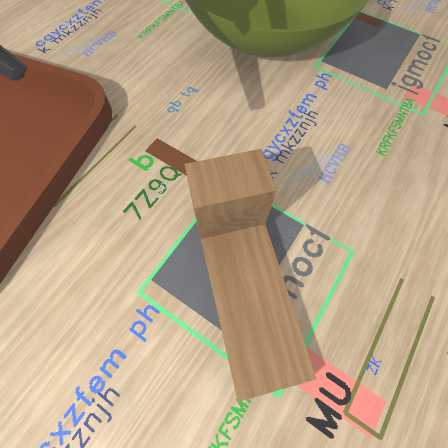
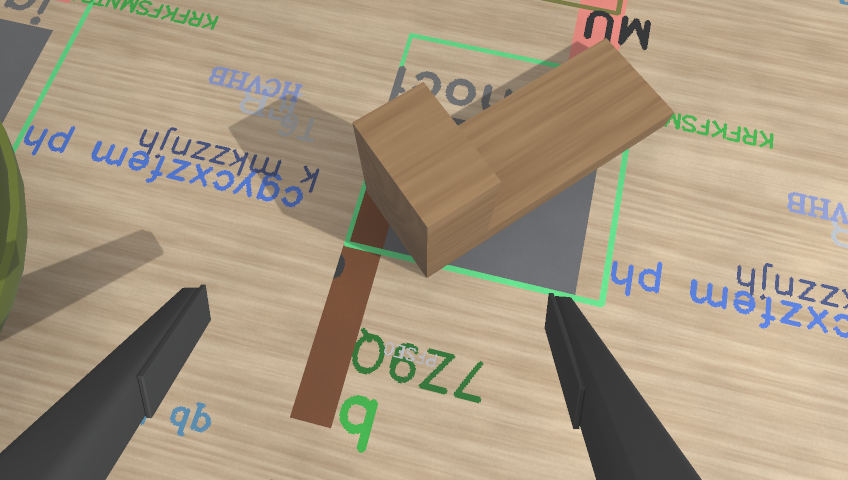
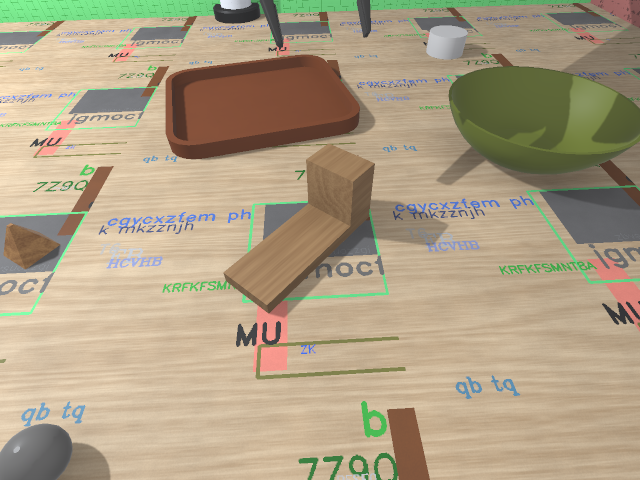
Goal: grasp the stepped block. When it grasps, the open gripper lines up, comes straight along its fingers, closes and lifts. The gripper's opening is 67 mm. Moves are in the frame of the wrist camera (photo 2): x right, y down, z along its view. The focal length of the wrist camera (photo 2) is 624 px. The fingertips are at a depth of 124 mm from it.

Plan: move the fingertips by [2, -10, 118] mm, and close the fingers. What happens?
It slips out as the fingers close.

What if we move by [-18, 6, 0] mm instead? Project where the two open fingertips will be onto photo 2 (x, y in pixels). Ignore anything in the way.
[115, 332] and [453, 340]
